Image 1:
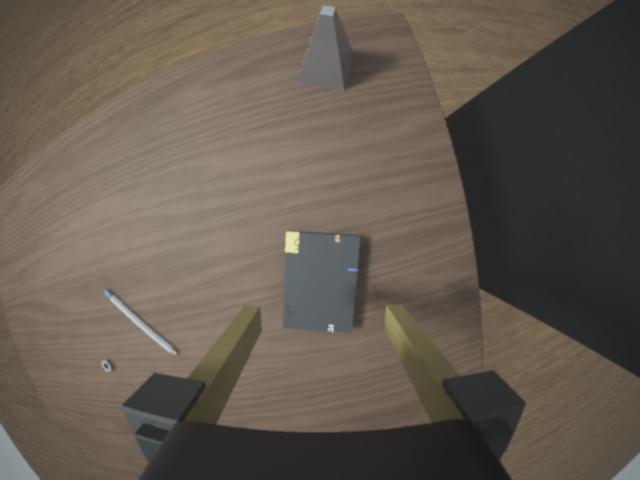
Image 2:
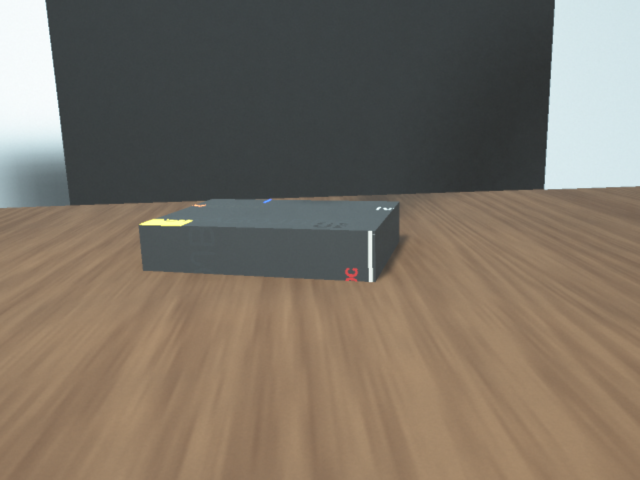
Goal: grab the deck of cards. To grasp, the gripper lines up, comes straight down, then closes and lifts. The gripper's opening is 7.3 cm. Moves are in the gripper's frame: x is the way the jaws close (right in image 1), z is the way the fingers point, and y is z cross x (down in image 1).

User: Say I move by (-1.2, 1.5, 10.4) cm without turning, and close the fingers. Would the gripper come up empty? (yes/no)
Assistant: yes

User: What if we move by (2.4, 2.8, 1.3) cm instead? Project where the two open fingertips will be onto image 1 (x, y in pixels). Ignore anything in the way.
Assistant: (304, 350) and (412, 346)

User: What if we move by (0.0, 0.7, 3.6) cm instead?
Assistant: (272, 308) and (374, 307)

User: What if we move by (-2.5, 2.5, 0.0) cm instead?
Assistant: (226, 352) and (342, 356)

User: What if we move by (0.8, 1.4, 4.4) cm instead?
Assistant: (285, 314) and (382, 312)
